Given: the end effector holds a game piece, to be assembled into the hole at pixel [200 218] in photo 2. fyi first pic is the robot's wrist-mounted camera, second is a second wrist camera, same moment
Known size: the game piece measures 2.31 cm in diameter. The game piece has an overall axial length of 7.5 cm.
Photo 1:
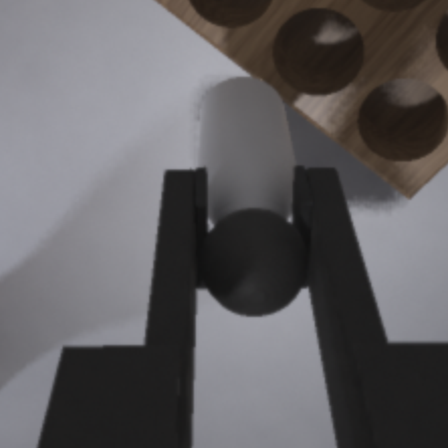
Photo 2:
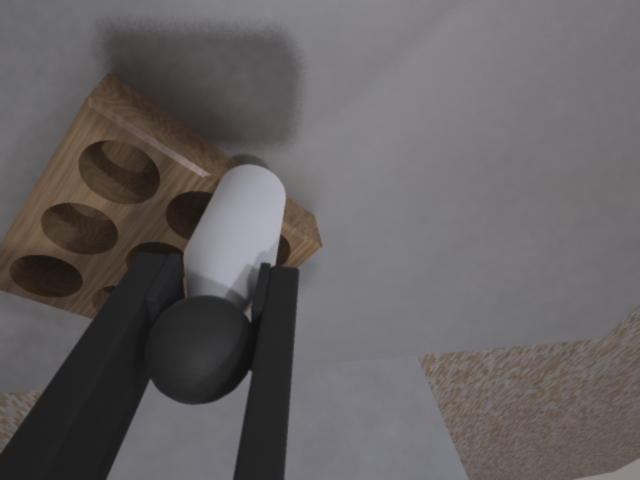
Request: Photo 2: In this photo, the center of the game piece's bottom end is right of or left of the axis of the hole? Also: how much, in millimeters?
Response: Right, 18.0 mm
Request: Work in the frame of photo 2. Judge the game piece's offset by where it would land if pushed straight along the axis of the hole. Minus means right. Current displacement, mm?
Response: -18.0 mm
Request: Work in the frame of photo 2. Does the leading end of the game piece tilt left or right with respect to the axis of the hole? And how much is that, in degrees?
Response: Right, 11°
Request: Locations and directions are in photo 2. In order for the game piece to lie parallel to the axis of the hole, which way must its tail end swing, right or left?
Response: Right
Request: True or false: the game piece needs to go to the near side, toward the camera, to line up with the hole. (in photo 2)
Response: False
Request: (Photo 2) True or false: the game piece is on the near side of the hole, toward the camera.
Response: True
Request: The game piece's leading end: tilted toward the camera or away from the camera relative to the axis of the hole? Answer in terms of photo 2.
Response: Away
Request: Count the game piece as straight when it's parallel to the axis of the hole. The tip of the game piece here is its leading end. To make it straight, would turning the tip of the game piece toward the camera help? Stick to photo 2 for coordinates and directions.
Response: Yes
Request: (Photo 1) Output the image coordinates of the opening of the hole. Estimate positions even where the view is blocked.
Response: (317, 53)
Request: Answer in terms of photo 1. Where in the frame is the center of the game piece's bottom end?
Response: (242, 115)
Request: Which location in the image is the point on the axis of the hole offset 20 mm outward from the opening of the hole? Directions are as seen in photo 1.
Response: (313, 76)
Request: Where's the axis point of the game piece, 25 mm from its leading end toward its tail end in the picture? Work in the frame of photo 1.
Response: (245, 160)
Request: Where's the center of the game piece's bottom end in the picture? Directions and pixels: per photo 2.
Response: (252, 195)
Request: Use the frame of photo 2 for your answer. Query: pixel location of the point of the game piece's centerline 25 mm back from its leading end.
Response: (239, 236)
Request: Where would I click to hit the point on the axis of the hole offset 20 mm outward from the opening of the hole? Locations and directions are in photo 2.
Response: (195, 253)
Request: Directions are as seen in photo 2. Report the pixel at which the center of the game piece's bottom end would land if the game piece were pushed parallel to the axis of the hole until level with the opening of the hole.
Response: (251, 183)
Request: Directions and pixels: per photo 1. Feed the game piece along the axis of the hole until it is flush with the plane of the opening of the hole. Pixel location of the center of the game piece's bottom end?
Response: (246, 105)
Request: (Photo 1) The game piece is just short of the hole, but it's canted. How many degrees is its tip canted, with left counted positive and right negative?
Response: +11°
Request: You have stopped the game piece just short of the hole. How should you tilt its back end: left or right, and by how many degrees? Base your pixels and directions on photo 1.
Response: Left, 11°
